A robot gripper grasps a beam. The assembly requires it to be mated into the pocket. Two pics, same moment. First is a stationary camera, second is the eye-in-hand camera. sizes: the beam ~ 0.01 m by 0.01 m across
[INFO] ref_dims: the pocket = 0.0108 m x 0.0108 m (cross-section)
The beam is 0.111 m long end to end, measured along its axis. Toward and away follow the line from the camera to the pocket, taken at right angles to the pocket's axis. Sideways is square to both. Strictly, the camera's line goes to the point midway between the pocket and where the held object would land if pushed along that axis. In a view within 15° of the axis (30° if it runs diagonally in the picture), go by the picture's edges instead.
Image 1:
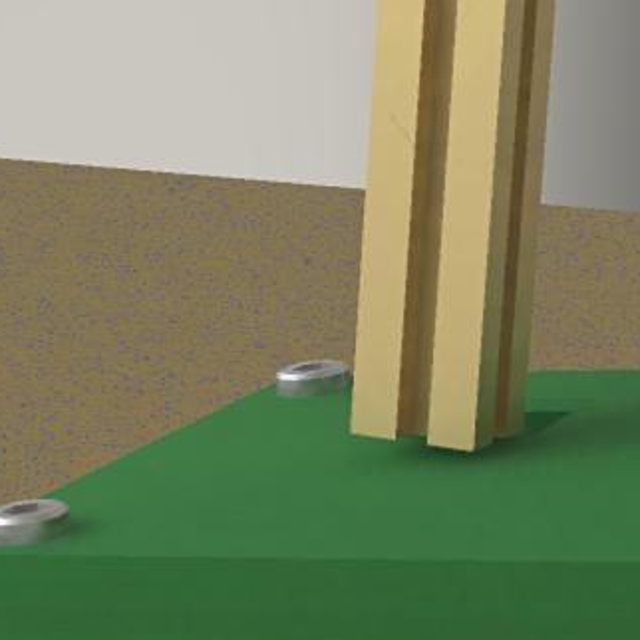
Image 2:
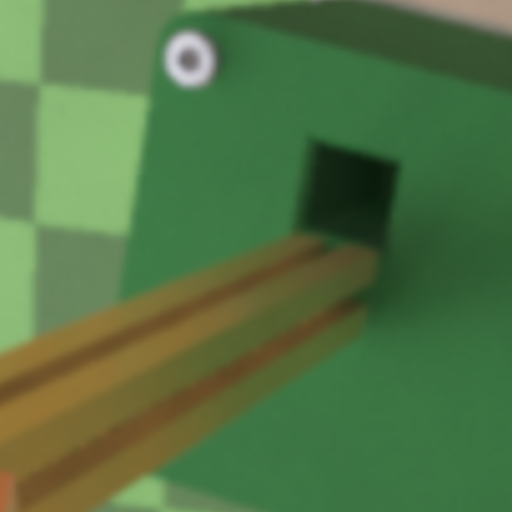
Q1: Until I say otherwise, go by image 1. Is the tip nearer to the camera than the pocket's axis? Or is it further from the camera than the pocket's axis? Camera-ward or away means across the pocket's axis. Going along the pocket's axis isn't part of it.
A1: Nearer
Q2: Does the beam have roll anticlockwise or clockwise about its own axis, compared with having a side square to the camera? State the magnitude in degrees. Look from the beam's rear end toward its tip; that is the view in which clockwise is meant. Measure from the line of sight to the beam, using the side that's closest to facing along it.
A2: Clockwise, 22°
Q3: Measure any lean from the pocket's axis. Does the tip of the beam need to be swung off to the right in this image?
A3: Yes.
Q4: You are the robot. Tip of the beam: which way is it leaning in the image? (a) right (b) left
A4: b
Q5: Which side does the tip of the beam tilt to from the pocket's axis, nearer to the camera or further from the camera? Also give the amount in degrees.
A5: Nearer, 1°
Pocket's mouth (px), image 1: (491, 417)
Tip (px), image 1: (437, 431)
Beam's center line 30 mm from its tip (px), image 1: (465, 35)
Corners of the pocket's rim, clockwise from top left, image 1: (401, 434), (457, 402), (581, 400), (527, 433)
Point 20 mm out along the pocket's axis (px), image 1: (464, 166)
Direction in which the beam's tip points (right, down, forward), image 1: [-0.05, 0.97, 0.22]
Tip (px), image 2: (328, 284)
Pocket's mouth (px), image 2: (347, 196)
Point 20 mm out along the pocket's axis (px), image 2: (254, 230)
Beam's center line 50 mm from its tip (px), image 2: (131, 386)
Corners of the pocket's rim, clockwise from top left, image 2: (313, 140), (398, 164), (381, 253), (298, 229)
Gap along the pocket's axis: 1 mm
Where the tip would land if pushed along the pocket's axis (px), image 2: (334, 281)
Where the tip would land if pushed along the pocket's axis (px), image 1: (439, 449)
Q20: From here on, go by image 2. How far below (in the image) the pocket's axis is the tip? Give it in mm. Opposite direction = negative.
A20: 9
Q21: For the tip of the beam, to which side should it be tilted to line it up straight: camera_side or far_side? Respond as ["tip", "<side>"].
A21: ["tip", "camera_side"]
